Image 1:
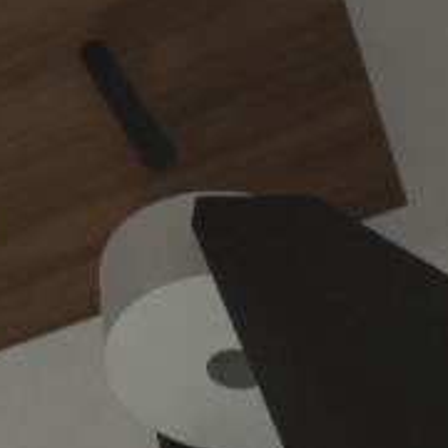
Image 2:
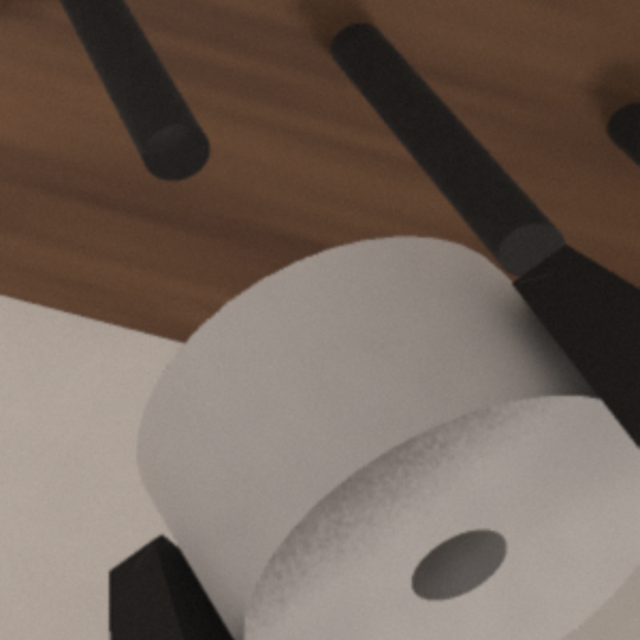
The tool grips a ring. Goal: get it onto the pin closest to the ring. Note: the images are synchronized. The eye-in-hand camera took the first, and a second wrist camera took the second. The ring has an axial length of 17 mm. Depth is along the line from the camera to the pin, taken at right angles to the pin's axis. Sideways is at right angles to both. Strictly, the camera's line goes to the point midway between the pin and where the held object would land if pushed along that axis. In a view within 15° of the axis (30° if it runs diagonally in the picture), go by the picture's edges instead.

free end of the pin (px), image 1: [159, 155]
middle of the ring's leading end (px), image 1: [217, 279]
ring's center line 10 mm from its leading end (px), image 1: [228, 330]
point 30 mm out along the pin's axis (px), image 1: [226, 262]
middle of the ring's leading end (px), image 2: [326, 393]
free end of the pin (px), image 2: [176, 152]
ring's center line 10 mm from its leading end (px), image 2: [402, 491]
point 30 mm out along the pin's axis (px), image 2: [285, 347]
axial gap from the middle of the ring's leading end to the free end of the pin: 34 mm
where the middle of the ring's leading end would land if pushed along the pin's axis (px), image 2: [197, 167]
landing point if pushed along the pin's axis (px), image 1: [143, 157]
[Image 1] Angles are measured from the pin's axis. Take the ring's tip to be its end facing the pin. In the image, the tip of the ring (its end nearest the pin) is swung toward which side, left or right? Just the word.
right
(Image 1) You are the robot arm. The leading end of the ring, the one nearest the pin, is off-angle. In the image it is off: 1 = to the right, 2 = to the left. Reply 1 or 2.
1
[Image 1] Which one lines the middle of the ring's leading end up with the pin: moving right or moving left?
right
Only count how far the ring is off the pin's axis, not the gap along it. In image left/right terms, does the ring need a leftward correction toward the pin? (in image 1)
No
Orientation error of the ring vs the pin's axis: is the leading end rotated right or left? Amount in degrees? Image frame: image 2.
7 degrees left
